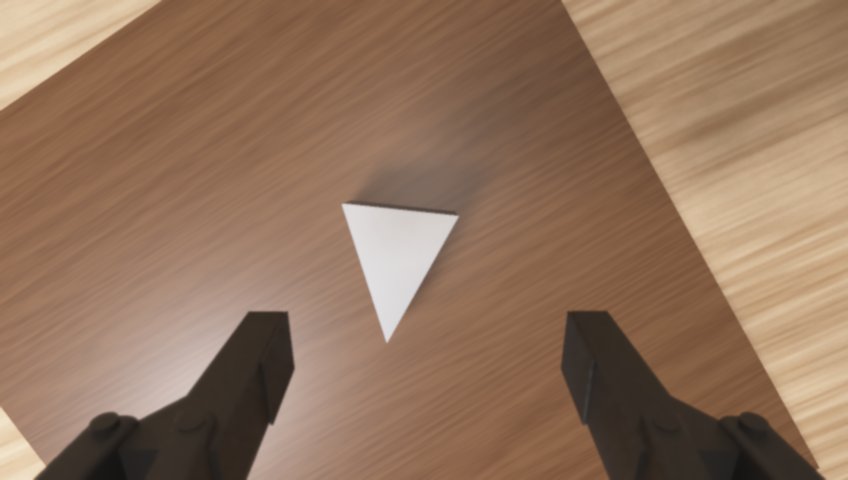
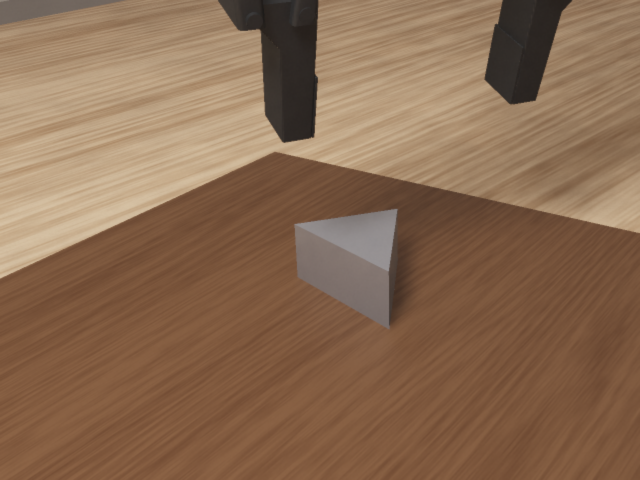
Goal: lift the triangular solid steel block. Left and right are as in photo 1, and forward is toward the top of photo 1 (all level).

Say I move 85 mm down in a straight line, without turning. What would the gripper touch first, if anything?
The table
